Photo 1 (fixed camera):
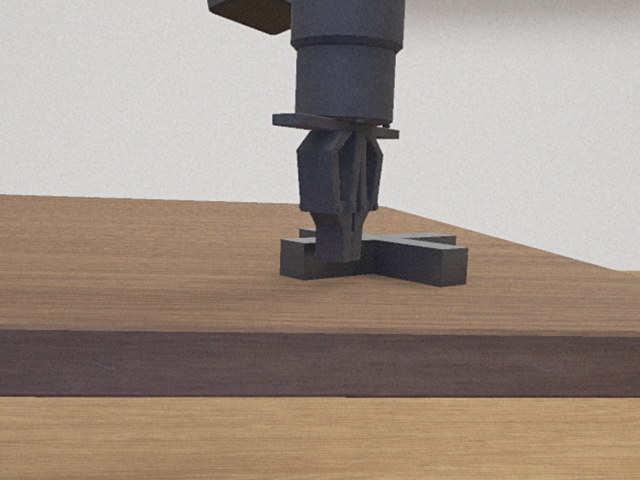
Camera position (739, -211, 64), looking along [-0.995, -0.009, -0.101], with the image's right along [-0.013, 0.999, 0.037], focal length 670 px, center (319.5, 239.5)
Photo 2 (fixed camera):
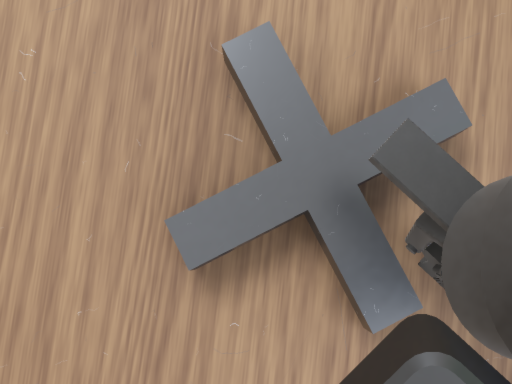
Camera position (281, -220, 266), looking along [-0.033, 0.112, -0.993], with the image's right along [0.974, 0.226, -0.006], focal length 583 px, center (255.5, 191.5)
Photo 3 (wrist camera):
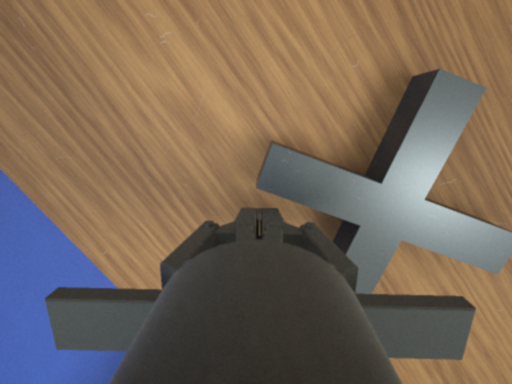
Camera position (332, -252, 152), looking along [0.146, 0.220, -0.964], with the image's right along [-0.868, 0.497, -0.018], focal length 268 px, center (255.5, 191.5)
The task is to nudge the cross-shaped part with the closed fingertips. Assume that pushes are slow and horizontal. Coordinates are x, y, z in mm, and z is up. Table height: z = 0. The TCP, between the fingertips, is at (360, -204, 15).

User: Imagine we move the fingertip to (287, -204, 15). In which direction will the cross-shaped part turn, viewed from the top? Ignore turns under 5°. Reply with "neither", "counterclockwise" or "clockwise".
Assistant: clockwise

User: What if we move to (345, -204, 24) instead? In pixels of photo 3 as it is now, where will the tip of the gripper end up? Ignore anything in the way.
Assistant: (284, 217)
